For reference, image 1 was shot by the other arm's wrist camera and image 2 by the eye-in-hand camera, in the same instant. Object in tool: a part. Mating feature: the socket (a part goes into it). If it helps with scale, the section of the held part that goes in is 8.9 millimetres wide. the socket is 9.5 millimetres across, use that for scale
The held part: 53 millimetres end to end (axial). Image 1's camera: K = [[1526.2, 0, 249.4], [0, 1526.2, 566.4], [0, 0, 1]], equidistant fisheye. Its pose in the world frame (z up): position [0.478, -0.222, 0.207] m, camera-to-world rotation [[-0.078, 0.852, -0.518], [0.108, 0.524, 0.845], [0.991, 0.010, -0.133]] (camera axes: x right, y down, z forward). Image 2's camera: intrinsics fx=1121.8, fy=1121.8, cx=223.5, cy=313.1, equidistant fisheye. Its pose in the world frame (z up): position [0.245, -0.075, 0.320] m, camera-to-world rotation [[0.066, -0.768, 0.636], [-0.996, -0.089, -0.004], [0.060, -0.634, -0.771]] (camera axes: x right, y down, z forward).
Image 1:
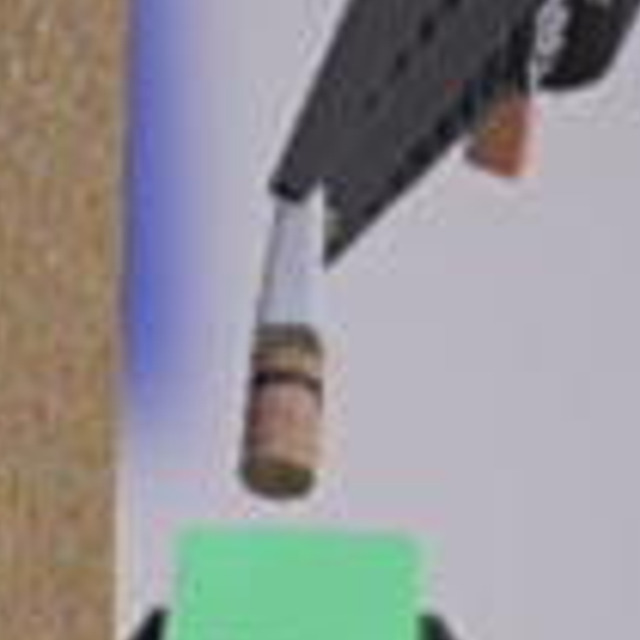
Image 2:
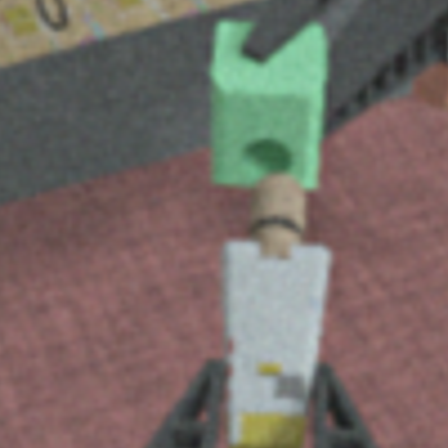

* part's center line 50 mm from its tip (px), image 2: [265, 439]
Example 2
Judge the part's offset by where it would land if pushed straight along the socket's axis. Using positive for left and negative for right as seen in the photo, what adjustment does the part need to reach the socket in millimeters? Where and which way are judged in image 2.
+2.3 mm
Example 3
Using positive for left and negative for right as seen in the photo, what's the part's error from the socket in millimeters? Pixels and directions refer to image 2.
-2.3 mm
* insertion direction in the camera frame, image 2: [0.07, -0.76, 0.64]
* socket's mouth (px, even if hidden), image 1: [264, 560]
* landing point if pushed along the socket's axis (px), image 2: [279, 156]
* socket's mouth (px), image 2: [266, 158]
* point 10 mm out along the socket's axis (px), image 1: [272, 485]
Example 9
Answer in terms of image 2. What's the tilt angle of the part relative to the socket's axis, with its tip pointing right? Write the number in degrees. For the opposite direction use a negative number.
0
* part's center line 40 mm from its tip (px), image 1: [300, 223]
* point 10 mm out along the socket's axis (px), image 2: [264, 198]
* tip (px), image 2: [278, 192]
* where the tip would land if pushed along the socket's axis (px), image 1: [270, 549]
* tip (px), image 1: [277, 480]
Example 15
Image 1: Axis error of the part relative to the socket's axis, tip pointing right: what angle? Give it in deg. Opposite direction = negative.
0
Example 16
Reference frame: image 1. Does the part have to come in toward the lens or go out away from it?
out
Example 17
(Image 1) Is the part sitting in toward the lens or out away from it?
in
